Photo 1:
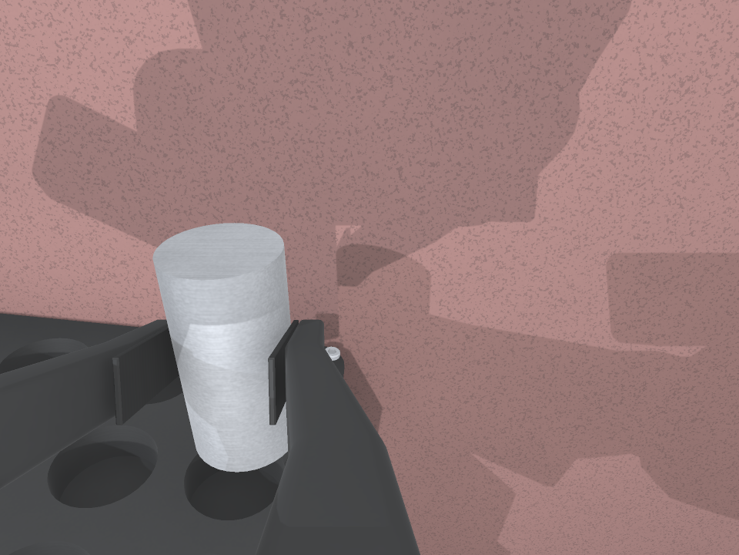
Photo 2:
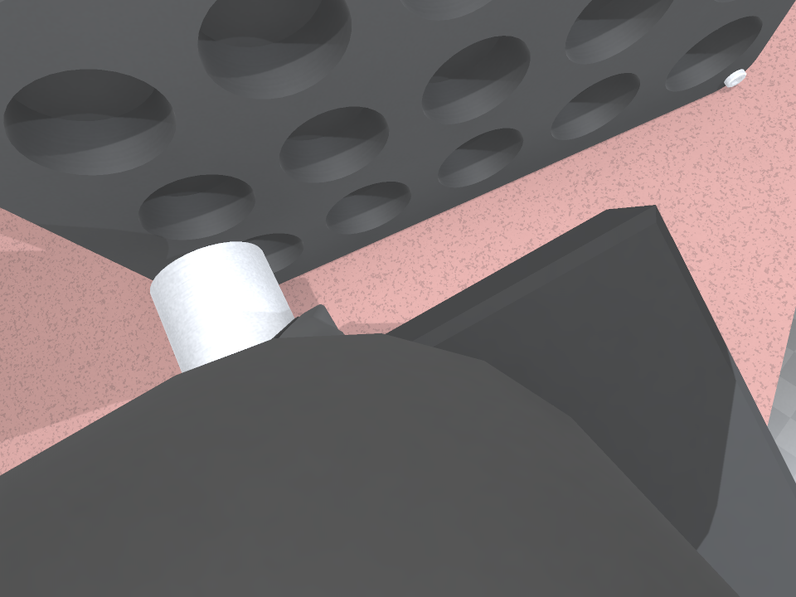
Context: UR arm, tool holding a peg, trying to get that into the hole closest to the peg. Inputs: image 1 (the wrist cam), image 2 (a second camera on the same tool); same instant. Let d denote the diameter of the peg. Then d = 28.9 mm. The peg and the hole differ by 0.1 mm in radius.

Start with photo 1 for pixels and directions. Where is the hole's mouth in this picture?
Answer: [235, 475]
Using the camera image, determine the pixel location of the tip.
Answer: [248, 430]
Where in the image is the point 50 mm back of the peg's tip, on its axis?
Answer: [224, 276]
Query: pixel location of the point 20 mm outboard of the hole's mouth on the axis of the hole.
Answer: [233, 428]
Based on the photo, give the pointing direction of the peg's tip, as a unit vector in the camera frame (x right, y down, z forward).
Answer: [-0.01, 0.87, 0.49]
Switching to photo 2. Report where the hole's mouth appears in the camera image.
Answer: [199, 209]
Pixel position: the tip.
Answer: [209, 275]
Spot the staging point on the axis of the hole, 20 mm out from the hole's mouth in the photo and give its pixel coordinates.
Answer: [220, 277]
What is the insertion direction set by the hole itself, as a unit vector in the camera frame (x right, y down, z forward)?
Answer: [-0.36, -0.88, 0.30]
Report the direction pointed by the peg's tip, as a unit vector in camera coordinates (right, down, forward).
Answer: [-0.46, -0.84, 0.28]
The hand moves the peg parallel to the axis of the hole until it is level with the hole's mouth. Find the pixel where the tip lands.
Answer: [192, 218]
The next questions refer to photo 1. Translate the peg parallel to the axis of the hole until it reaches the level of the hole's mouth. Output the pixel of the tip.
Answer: [248, 469]
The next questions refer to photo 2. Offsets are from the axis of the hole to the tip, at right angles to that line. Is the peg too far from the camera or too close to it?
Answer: Too far from the camera, by 3 mm.
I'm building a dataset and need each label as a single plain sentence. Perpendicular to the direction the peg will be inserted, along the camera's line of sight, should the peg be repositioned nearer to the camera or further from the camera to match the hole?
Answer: It should be repositioned nearer to the camera.
